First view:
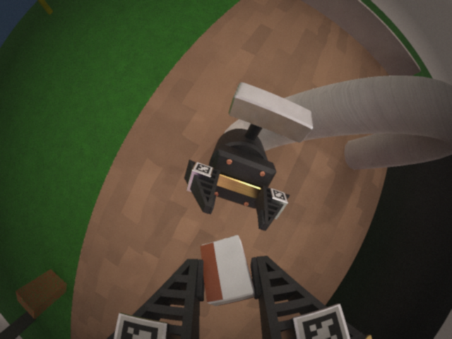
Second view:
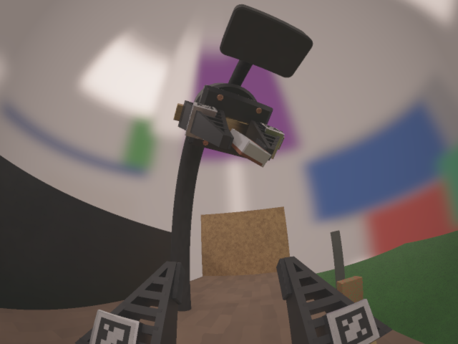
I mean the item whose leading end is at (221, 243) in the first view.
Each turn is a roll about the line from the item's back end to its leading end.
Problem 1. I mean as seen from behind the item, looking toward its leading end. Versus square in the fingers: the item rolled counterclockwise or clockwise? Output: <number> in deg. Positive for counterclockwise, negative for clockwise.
15
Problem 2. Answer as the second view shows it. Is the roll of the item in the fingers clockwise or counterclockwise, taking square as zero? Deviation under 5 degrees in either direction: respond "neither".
Clockwise
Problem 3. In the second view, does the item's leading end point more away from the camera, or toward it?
Toward
